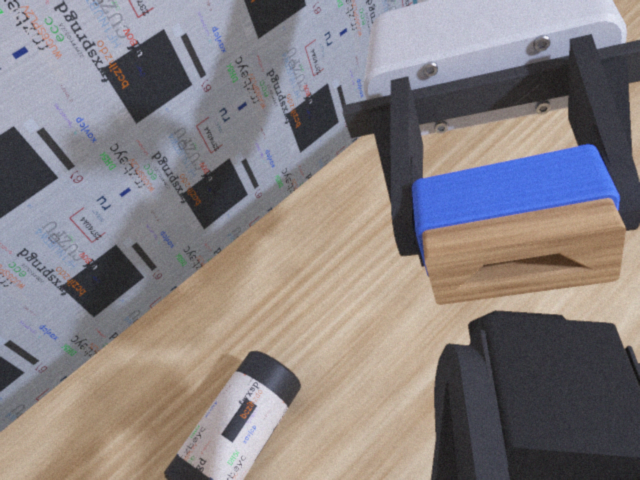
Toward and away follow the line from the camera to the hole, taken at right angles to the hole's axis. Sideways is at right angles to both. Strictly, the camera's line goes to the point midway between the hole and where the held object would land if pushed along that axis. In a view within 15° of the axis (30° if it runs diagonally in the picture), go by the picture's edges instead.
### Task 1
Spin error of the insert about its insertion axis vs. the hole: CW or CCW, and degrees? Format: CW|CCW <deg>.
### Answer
CW 19
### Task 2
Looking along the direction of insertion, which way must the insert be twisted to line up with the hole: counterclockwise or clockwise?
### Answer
counterclockwise
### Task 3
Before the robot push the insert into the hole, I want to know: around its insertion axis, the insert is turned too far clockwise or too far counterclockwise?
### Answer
Too far clockwise
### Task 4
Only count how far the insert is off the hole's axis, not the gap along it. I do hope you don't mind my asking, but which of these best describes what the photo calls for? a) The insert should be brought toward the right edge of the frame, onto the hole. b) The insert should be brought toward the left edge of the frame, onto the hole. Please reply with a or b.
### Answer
a
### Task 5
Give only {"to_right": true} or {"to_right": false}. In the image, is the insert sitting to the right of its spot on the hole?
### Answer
{"to_right": false}
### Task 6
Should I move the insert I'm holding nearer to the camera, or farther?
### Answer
I should move it nearer.
